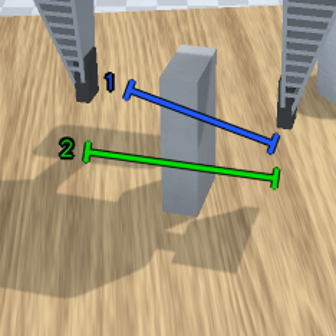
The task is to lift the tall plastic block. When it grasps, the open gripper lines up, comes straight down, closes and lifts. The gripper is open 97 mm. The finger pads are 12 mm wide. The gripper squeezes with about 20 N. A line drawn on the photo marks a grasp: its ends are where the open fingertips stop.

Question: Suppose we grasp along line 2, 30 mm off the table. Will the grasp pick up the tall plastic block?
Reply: Yes.
